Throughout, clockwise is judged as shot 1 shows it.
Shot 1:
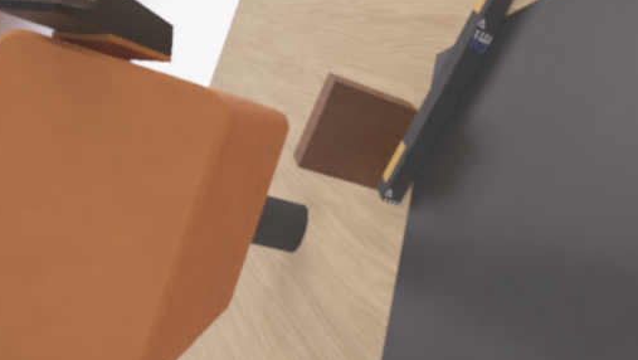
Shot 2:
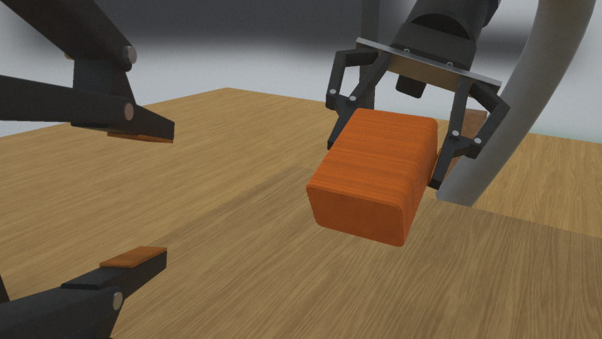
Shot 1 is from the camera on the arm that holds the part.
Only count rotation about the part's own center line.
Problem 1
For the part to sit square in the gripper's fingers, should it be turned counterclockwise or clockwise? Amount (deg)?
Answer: 15 degrees counterclockwise
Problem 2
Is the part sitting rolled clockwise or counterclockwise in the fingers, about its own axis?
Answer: clockwise
